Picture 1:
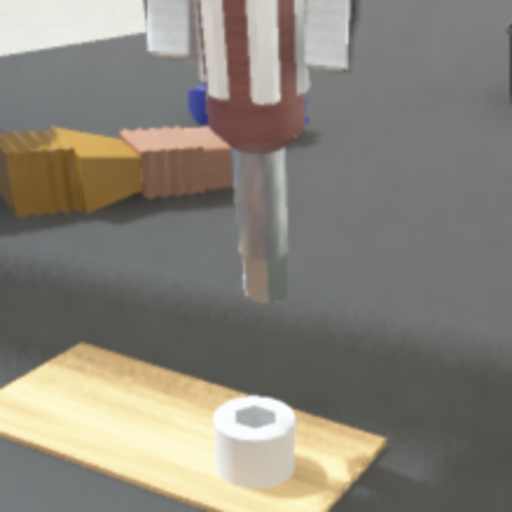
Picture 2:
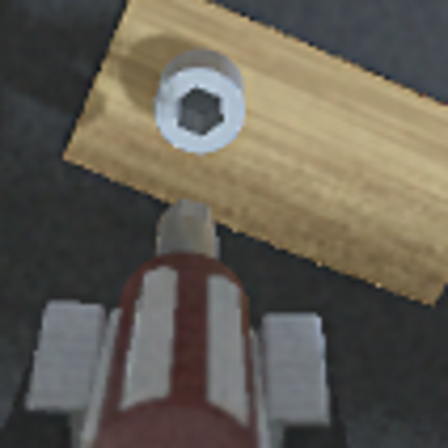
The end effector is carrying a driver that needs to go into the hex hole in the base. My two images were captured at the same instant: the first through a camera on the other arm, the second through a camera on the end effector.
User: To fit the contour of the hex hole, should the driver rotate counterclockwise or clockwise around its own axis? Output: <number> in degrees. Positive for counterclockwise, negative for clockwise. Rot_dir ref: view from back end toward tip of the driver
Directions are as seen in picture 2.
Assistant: -7

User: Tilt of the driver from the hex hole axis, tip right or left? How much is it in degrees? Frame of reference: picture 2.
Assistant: 1 deg left

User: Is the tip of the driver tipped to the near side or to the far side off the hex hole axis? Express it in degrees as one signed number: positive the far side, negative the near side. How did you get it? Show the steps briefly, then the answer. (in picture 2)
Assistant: Tip at (188, 223)
50 mm back along its center line: (180, 367)
If it were straight, that would be at (167, 408)
The difference has a component of 40.2 px to the near side
At about 6.7 px/mm, that's 40.2 / 6.7 = 6.0 mm
Its back end leans asin(6.0 / 50) = 7° that way, so its tip points to the far side
Final answer: +7

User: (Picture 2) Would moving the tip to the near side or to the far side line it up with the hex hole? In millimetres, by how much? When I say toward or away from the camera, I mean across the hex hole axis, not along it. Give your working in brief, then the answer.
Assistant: Picture 2: tip at (188, 223), hex hole at (199, 111)
Picture 1: tip at (266, 293), hex hole at (254, 416)
Let g be the gap along the axis, d the offset away from picture 2's camera, and s the offset to the right in picture 2
s ≈ 0.2 mm
In picture 2 it looks 18.5 mm out along the axis: 0.34 g + 0.94 d = 18.5
In picture 1 it looks 24.9 mm out along the axis: 0.85 g + 0.51 d + 0.12 s = 24.9
Solving: g = 22.3 mm, d = 11.6 mm
Final answer: 11.6 mm to the near side
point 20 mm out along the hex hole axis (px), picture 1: (253, 329)
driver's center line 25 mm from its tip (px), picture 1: (259, 173)
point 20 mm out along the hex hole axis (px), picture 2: (194, 153)
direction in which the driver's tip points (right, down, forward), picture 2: [0.05, -0.17, 0.98]
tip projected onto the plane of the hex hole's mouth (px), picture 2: (193, 169)
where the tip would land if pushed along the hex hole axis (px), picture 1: (266, 389)
